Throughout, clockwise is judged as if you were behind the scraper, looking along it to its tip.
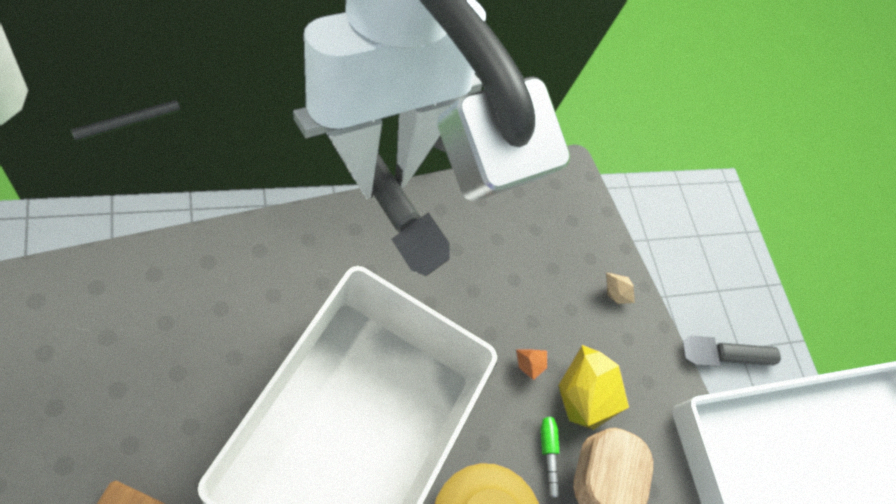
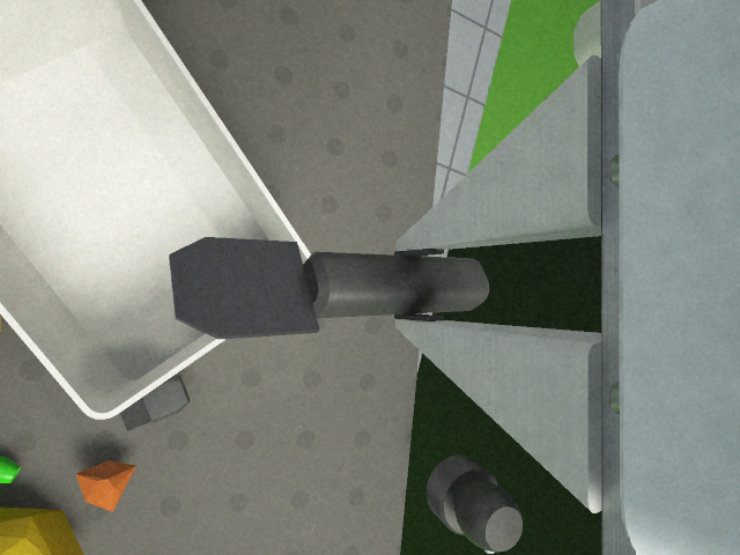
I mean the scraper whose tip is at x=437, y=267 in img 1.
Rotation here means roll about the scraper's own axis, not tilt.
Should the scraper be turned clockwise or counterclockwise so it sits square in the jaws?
counterclockwise
